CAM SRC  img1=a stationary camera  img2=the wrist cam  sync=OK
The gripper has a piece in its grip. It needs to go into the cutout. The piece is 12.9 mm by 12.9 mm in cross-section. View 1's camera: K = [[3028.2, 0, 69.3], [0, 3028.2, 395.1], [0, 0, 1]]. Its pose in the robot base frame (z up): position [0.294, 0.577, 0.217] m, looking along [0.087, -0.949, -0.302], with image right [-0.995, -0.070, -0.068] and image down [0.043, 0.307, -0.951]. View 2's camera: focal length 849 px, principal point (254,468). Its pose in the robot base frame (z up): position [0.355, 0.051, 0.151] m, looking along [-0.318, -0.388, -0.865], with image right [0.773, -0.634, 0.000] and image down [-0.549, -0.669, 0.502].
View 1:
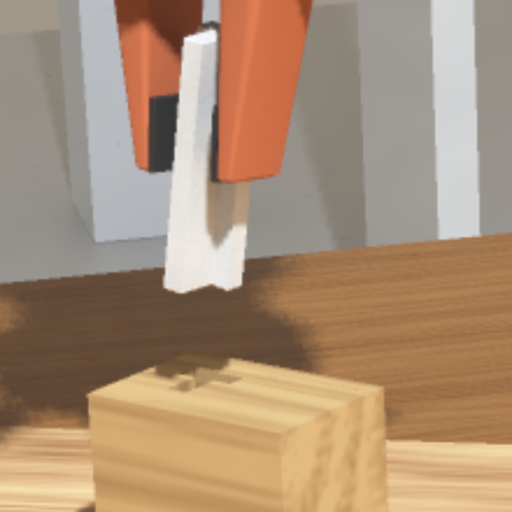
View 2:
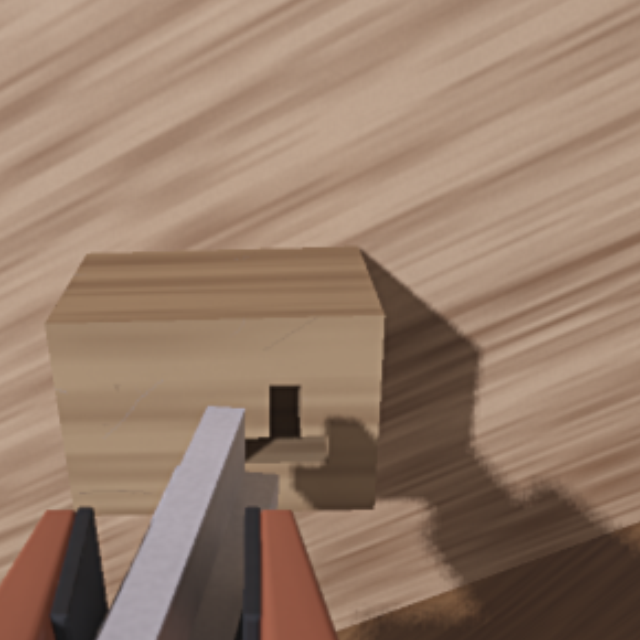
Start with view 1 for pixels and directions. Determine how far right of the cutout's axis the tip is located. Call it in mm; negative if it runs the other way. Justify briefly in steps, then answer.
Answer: Tip at (194,284), cutout at (197,381)
Gap along the axis ≈ 23.3 mm
Pushed straight in, it lands at (200,399)
Its miss has a component of 2.5 px right
Scale that way ≈ 5.07 px/mm
Offset = 2.5 / 5.07 = 0.5 mm
=> 0.5
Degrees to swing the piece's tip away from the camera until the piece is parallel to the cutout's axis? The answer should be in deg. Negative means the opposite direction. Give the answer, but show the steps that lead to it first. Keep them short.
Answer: If it were straight, the piece would be seen about 74° from end-on
It's seen about 69° from end-on
Its rear end leans 74 - 69 = 5° toward the camera, so its tip points away from the camera
=> -5
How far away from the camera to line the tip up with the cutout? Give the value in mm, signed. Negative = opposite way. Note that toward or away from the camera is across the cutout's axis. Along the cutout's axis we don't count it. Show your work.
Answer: View 1: tip at (194,284), cutout at (197,381)
View 2: tip at (228,452), cutout at (285,424)
Let g be the gap along the axis, d the offset away from view 1's camera, and s the offset to the right in view 1
s ≈ 0.5 mm
In view 1 it looks 18.8 mm out along the axis: 0.95 g + 0.3 d = 18.8
In view 2 it looks -7.3 mm across the axis (right is positive): 0.61 d - 0.79 s = -7.3
Solving: g = 23.4 mm, d = -11.3 mm
=> 11.3
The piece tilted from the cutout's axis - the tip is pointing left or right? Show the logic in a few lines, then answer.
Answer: Tip at (194,284)
50 mm back along its center line: (215,35)
If it were straight, that would be at (179,29)
The difference has a component of 35.5 px right
At about 5.34 px/mm, that's 35.5 / 5.34 = 6.6 mm
Its rear end leans asin(6.6 / 50) = 8° that way, so its tip points left
=> Left
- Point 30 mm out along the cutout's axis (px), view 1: (189,236)
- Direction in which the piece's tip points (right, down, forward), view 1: [-0.06, 0.92, 0.40]
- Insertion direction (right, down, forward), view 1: [0.07, 0.95, 0.30]
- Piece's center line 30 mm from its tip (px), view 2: (166,610)
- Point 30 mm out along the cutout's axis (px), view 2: (293,537)
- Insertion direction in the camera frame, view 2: [0.00, -0.50, 0.87]
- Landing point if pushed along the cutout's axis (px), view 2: (232,375)
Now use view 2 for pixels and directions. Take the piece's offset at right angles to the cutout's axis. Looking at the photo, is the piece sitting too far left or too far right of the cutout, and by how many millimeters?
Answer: Too far left, 7.9 mm
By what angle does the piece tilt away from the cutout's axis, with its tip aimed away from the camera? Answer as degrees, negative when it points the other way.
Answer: -1
